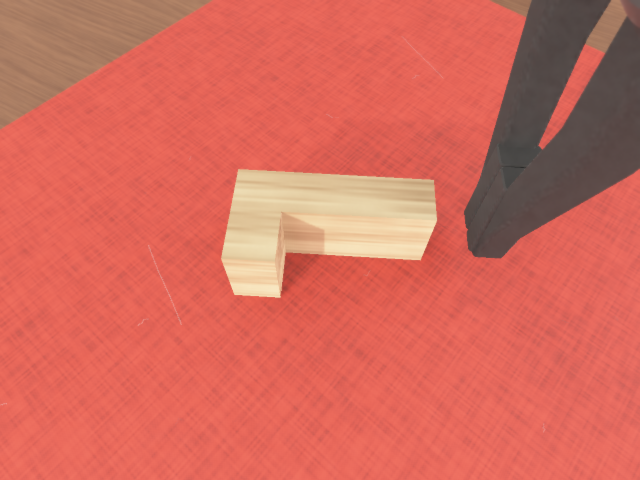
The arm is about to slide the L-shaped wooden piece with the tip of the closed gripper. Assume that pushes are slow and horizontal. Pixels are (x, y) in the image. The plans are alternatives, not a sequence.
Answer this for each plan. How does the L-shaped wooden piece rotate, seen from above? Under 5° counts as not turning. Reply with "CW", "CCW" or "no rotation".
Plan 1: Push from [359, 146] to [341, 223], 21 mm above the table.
CW
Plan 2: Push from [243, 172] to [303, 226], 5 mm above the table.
CCW
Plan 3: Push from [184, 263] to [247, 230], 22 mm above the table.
no rotation
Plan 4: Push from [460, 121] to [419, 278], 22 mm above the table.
CW
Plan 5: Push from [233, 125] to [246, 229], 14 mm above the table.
CCW
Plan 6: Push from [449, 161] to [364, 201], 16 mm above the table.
CW
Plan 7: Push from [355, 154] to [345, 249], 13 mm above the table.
CW
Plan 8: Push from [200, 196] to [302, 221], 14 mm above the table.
no rotation
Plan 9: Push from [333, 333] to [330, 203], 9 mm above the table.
CCW
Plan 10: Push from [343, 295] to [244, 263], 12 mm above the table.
CW
